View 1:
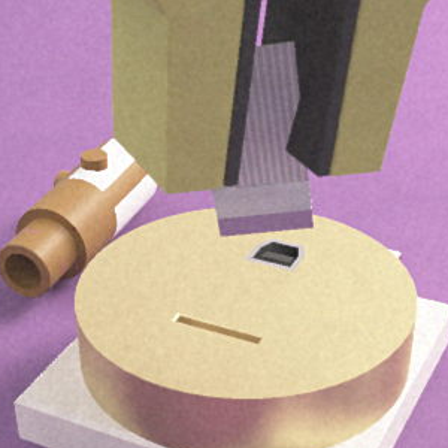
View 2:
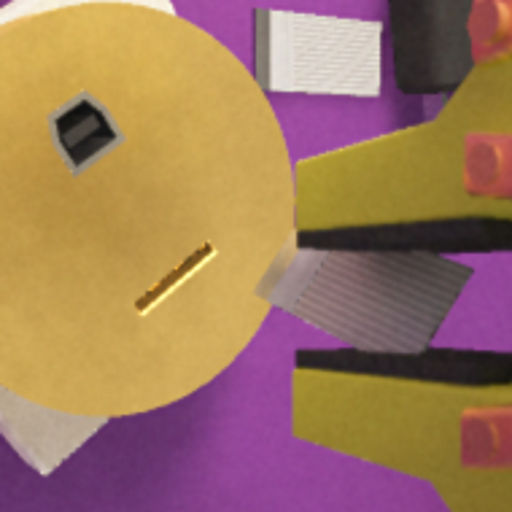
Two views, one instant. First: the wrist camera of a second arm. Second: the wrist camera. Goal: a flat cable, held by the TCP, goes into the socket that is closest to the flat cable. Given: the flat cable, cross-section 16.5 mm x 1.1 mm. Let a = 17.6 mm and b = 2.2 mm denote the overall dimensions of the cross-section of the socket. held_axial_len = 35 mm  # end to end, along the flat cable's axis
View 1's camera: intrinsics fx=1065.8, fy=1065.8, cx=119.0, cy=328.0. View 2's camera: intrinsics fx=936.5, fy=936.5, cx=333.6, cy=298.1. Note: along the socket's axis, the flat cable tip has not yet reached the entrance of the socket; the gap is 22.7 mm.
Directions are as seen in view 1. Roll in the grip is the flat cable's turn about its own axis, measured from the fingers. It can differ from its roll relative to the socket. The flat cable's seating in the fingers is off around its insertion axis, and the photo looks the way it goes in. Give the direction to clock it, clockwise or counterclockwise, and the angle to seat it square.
counterclockwise, 28°
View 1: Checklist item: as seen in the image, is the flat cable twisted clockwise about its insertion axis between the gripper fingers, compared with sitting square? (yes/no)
Yes
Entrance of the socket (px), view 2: (176, 277)
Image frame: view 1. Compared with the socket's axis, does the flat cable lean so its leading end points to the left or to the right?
Right
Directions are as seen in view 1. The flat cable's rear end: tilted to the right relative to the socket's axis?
No
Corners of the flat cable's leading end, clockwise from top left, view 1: (220, 233), (313, 224), (313, 228), (220, 237)
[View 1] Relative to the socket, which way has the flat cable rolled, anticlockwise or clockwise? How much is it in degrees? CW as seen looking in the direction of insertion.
23° anticlockwise
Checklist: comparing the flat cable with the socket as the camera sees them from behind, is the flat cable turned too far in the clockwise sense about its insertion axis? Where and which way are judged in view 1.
No
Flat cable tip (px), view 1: (266, 230)
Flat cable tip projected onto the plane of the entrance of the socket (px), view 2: (206, 237)
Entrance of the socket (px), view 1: (217, 328)
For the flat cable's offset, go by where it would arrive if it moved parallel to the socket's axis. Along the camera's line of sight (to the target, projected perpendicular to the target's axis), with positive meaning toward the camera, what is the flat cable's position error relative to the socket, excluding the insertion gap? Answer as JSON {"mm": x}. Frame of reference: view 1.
{"mm": 2}
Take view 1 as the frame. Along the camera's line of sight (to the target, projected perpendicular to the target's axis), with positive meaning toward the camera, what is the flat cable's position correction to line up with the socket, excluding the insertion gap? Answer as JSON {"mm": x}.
{"mm": -2}
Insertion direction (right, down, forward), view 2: [-0.64, -0.14, 0.76]
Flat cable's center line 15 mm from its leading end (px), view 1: (256, 159)
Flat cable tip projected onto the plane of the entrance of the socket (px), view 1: (264, 333)
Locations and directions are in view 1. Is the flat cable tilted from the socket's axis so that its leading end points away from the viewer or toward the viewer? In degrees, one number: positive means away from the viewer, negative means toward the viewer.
5
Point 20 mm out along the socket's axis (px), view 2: (240, 292)
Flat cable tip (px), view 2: (282, 250)
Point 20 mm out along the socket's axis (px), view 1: (216, 239)
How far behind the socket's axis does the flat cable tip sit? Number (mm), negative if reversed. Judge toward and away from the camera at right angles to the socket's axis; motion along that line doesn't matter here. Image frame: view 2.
4
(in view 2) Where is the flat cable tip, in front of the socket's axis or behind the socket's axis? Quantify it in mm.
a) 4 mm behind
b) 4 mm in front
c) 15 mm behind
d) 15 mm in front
a
